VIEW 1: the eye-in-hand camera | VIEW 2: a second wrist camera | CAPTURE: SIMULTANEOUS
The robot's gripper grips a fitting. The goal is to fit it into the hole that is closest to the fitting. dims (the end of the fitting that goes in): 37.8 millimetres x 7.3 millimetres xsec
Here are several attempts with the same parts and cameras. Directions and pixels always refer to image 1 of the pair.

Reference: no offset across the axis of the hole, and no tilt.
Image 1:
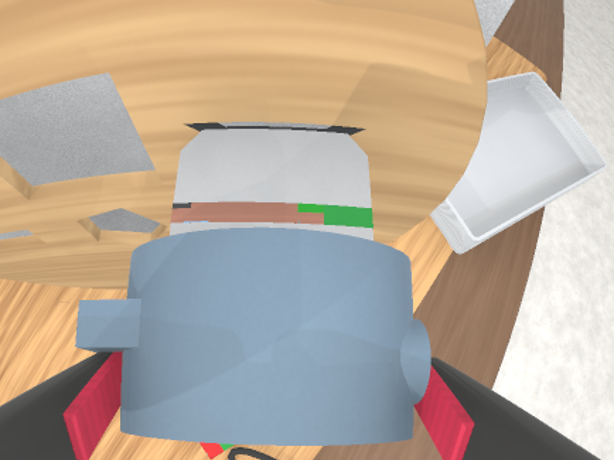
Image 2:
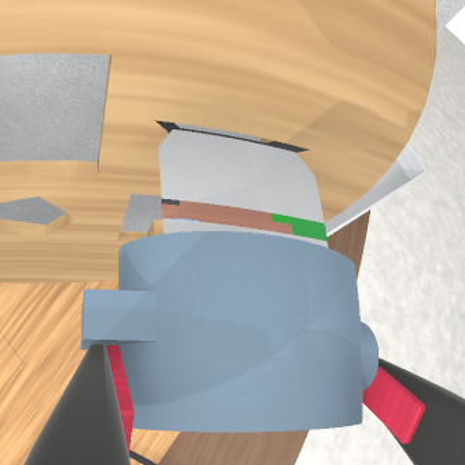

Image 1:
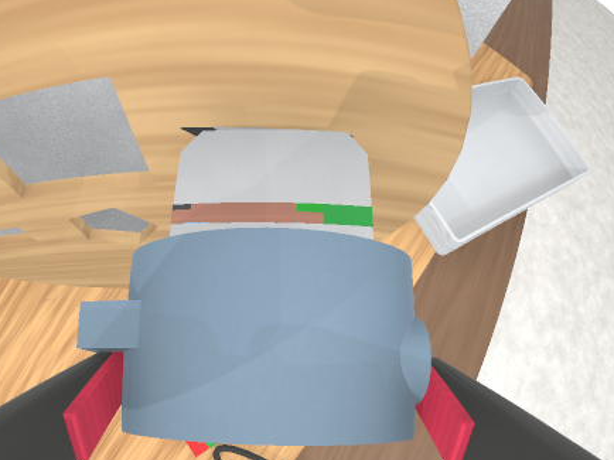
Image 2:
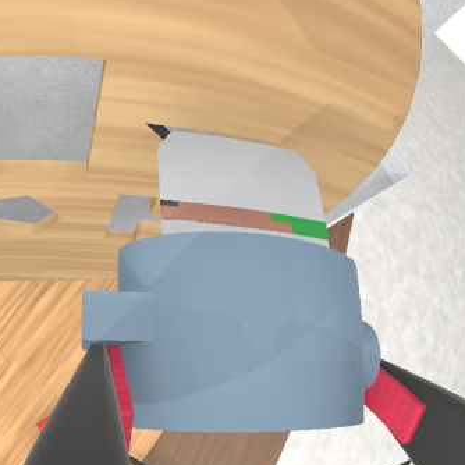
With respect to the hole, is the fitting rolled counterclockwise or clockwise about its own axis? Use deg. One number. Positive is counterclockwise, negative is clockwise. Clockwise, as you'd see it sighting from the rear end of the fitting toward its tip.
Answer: 4
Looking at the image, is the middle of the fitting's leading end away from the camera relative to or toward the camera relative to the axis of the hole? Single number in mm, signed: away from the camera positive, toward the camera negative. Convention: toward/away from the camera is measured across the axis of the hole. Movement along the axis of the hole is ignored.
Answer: -3.4
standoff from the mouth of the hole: 2.3 mm

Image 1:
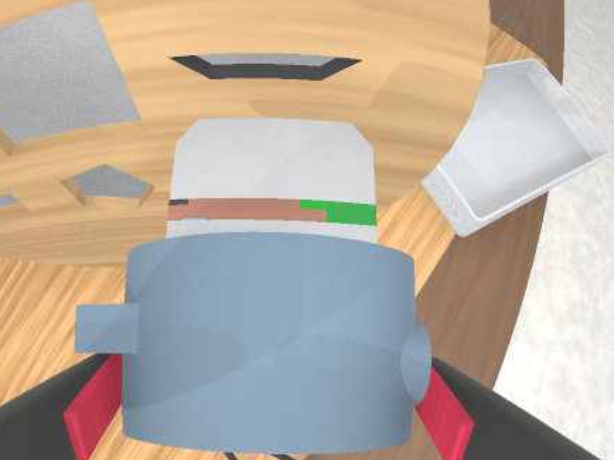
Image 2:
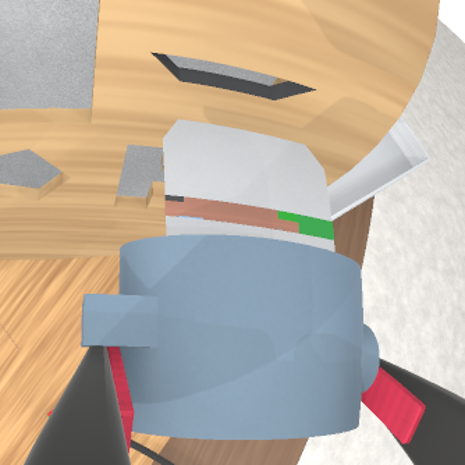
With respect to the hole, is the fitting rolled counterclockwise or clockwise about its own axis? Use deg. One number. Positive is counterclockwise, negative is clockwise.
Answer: 0
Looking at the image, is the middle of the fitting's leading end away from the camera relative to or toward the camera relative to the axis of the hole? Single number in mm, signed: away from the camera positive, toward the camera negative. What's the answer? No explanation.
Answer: 7.5
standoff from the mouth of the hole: 10.9 mm

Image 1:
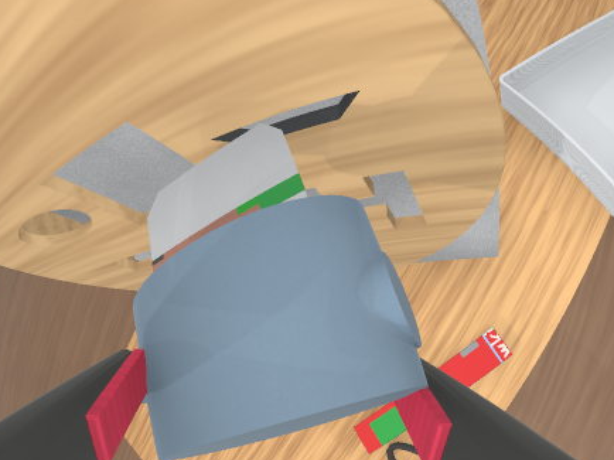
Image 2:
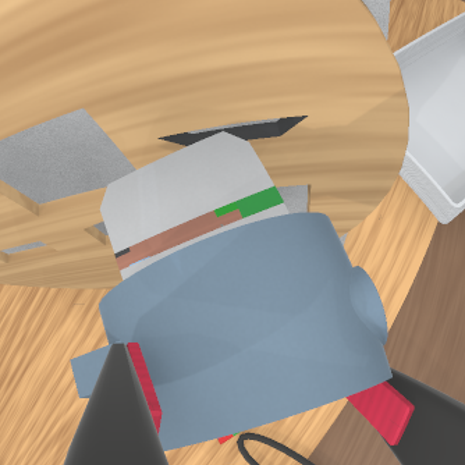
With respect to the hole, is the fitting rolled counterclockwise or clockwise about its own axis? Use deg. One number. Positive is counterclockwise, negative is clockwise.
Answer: -1
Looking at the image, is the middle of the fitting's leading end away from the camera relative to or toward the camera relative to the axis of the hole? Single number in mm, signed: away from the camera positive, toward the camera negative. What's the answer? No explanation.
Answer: 5.9
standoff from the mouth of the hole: 9.1 mm

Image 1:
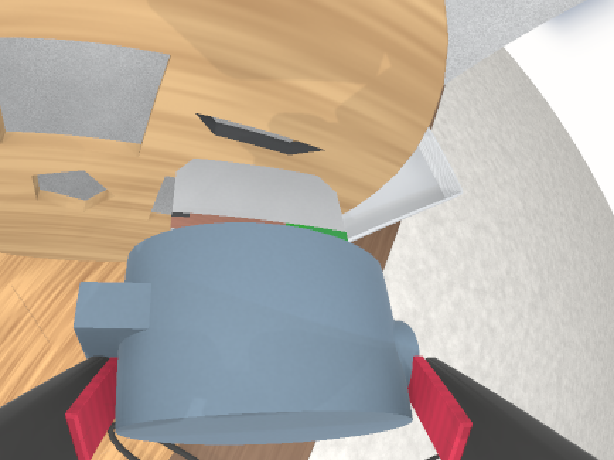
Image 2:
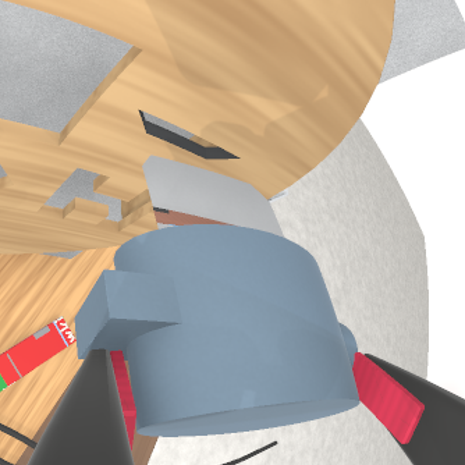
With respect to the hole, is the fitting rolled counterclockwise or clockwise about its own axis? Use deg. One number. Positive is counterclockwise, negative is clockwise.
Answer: 10
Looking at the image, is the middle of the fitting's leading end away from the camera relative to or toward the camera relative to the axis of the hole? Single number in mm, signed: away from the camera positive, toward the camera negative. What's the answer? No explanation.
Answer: -6.7
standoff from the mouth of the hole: 16.8 mm
